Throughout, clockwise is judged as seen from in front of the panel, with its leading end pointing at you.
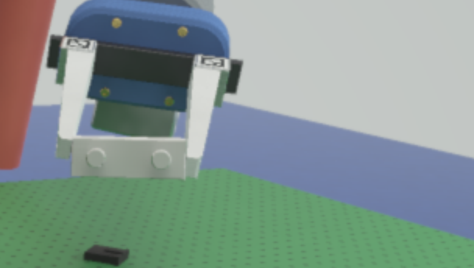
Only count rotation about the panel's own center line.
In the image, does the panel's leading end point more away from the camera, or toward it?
Toward

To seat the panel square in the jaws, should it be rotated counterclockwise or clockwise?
Clockwise
